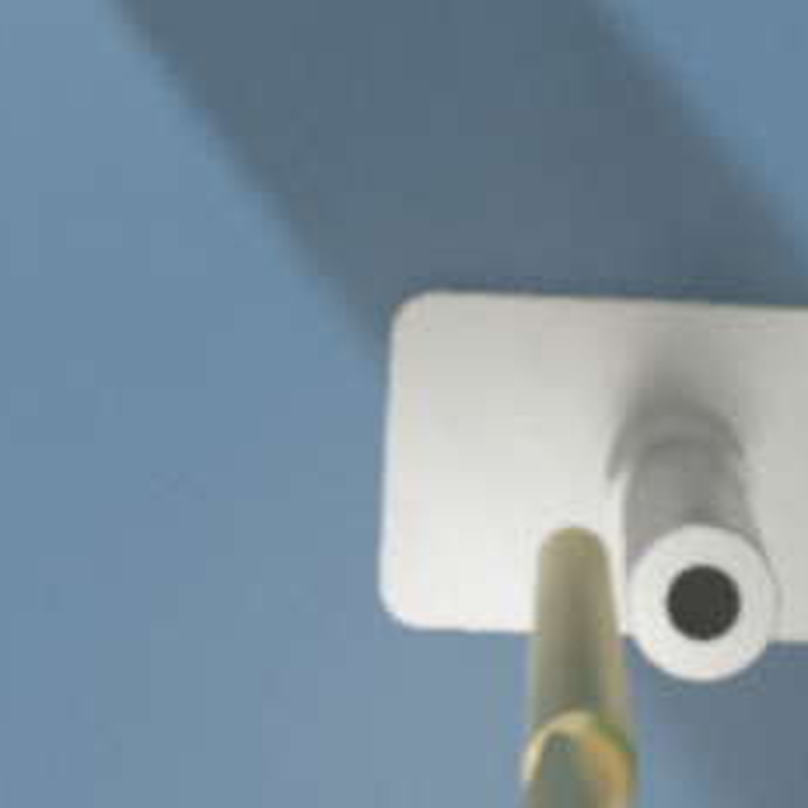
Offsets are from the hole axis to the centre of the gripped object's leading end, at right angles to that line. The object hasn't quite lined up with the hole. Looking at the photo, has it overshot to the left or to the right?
It has overshot to the left.
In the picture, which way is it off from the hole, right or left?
left
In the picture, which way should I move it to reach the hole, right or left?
right
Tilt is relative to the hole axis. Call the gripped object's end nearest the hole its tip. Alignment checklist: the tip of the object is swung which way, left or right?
left
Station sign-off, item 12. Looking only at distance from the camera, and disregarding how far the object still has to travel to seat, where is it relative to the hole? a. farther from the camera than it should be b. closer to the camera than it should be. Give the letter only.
b
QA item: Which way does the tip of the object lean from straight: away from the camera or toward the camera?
The tip leans 5.5° away from the camera.
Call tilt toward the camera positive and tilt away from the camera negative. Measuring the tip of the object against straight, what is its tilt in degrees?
-5.5°
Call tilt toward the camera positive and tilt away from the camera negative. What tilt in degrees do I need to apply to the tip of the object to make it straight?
+5.5°
